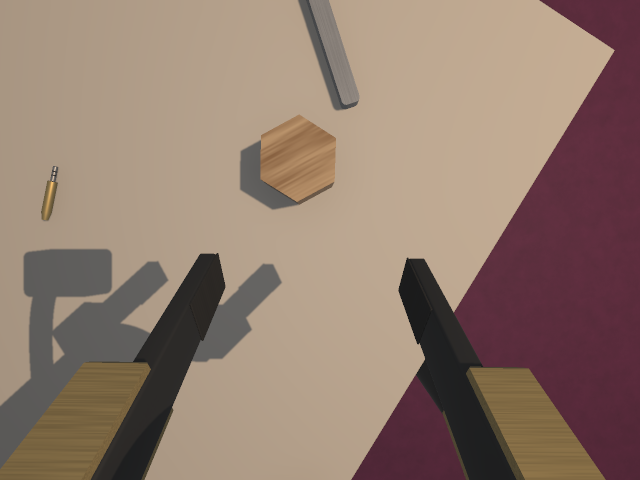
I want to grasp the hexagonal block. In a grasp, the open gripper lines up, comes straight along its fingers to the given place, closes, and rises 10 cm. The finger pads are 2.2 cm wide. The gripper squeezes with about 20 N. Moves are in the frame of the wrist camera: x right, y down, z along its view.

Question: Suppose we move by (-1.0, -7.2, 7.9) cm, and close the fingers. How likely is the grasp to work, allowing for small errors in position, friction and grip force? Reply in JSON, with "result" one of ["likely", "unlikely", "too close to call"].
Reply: {"result": "too close to call"}

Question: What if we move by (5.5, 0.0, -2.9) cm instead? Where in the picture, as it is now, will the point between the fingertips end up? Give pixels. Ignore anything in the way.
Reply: (446, 281)

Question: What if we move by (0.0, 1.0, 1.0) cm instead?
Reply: (313, 287)

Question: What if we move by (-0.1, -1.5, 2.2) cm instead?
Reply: (312, 243)

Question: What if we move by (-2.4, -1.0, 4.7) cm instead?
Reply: (279, 250)

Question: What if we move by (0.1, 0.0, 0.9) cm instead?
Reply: (315, 270)

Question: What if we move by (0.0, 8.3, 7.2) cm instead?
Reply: (315, 367)

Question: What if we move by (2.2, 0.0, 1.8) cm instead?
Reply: (351, 268)

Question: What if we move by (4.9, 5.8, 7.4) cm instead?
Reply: (377, 334)
